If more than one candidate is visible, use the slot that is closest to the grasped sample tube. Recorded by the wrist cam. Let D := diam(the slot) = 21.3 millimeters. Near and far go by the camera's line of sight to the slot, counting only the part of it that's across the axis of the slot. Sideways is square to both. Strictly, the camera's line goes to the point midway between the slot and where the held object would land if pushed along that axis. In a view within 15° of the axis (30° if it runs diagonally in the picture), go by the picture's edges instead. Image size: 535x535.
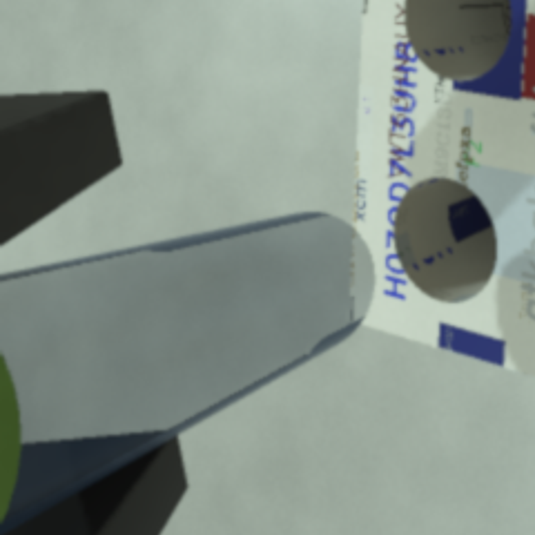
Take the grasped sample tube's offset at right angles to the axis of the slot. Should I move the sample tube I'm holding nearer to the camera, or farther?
I should move it nearer.
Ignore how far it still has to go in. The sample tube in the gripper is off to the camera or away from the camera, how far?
Away from the camera, 5 mm.
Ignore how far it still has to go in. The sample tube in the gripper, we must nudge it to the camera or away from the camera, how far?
To the camera, 5 mm.
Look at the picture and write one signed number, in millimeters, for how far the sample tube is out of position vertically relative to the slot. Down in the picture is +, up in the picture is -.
-3 mm
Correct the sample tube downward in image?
Yes
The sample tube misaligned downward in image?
No
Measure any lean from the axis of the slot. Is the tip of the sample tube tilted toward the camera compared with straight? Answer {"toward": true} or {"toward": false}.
{"toward": false}
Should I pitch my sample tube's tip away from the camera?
No.
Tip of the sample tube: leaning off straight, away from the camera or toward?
Away
